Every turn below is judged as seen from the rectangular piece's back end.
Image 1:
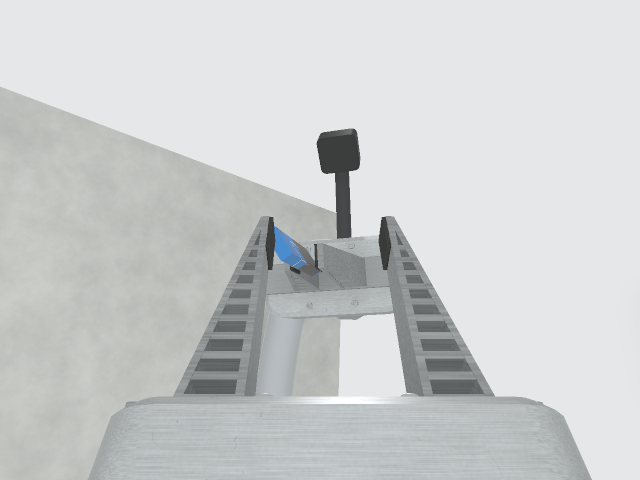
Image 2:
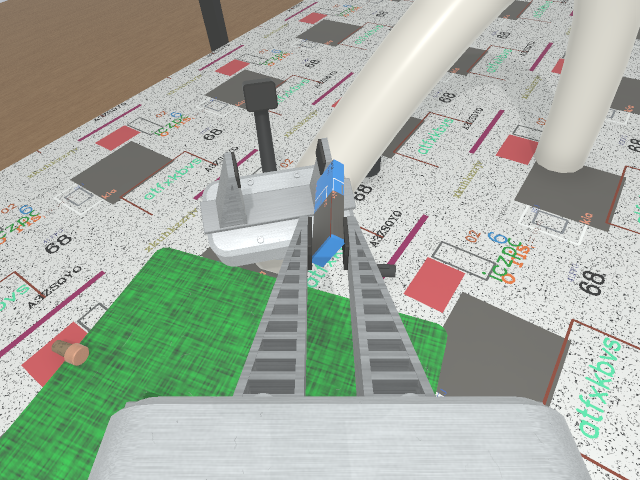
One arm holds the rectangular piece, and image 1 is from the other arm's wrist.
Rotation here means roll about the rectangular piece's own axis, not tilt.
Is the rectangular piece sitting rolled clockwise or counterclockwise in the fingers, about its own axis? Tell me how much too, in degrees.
Clockwise, 30°

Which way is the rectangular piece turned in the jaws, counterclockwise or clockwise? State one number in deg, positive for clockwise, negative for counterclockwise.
30
